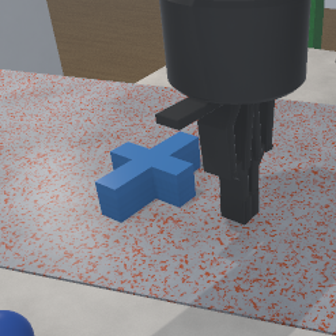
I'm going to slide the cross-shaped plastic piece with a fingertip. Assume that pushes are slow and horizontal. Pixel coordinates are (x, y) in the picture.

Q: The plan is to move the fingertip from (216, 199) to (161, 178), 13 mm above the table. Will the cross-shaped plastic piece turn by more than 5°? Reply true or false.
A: false

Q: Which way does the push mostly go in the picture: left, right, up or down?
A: left
